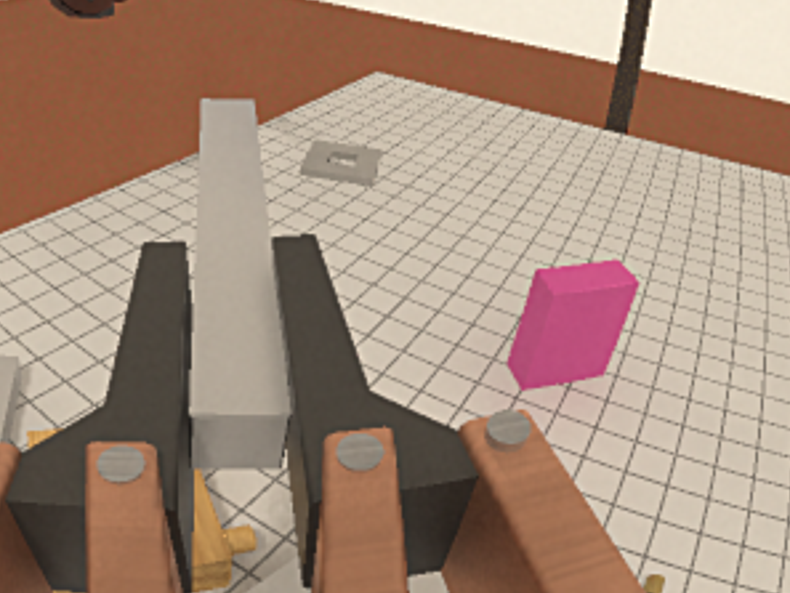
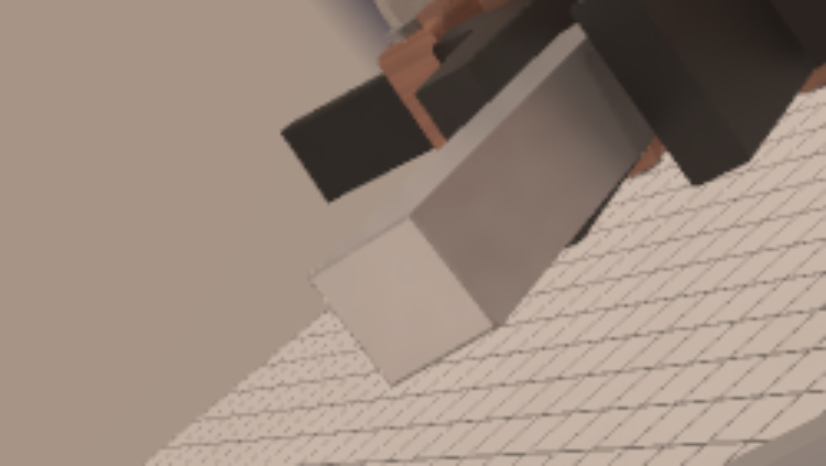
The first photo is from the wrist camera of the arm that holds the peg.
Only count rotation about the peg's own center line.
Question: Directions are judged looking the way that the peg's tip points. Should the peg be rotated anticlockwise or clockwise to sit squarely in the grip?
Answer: anticlockwise

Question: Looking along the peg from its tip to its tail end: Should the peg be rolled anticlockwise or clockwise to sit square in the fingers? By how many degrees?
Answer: clockwise, 4.6°
